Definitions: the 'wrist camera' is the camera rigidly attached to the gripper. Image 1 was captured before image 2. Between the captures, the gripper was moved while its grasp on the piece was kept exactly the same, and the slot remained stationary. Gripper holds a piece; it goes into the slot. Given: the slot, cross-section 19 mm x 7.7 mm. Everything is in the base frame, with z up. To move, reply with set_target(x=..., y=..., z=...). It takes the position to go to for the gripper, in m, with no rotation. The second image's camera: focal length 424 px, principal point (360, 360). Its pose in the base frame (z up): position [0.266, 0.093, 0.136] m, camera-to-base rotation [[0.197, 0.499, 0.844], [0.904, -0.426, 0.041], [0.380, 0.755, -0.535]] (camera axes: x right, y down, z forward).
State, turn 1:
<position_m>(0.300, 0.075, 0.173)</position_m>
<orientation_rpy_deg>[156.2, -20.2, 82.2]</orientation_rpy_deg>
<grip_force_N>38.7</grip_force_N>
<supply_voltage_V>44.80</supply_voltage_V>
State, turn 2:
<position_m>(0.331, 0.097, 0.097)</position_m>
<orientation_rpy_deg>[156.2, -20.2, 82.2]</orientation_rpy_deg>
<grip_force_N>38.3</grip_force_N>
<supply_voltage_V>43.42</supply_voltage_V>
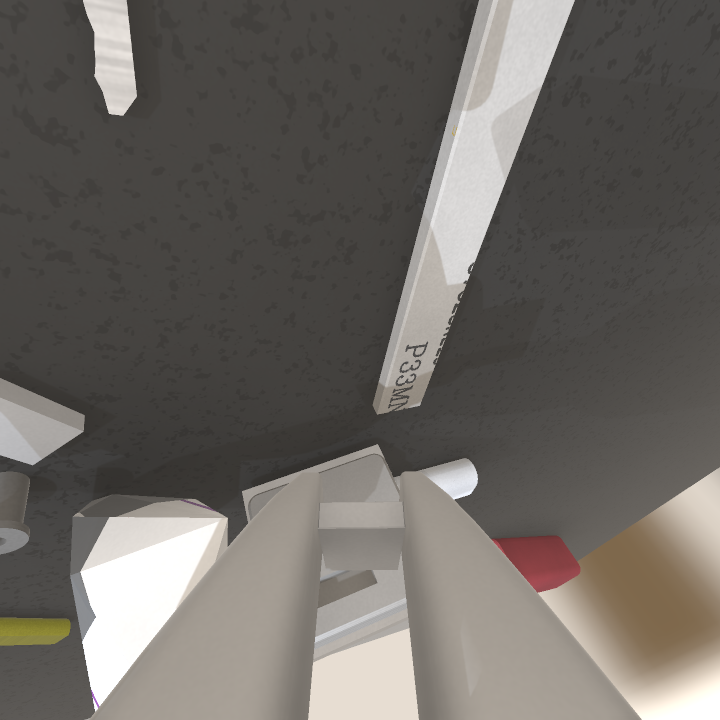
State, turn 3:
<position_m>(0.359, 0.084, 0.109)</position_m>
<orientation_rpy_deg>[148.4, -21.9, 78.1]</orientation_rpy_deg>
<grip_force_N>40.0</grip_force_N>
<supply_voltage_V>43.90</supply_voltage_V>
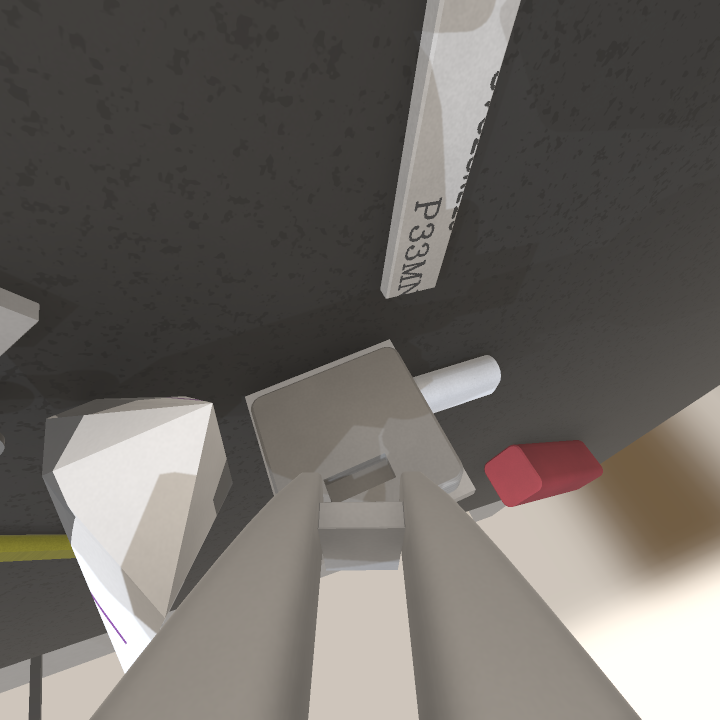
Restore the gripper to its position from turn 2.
set_target(x=0.331, y=0.097, z=0.097)

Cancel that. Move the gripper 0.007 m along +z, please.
set_target(x=0.359, y=0.084, z=0.116)

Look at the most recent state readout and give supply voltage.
43.90 V
